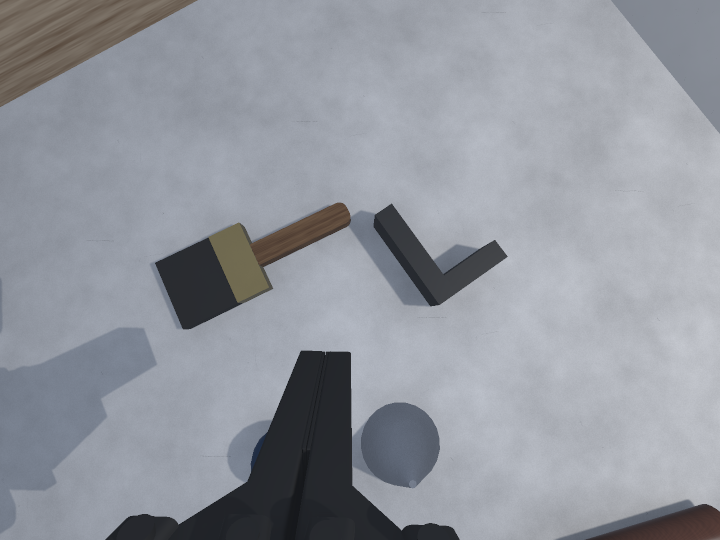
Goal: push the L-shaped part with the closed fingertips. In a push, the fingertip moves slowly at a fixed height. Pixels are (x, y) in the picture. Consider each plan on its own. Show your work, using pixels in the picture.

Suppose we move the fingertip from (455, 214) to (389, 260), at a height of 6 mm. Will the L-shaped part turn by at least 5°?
Center of mass: (432, 261)
Looking along the push, its line passes 20 mm right of the center of mass.
Pushing on the right turns it counterclockwise.
Answer: Yes.

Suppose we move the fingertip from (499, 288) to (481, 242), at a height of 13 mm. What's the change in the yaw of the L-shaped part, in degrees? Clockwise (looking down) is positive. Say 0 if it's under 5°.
Center of mass: (432, 261)
Looking along the push, its line passes 41 mm right of the center of mass.
Pushing on the right turns it counterclockwise.
Answer: -30

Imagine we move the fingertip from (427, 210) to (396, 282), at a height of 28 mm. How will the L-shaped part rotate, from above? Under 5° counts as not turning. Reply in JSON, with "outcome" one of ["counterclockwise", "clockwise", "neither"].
Center of mass: (432, 261)
Looking along the push, its line passes 19 mm right of the center of mass.
Pushing on the right turns it counterclockwise.
Answer: {"outcome": "counterclockwise"}
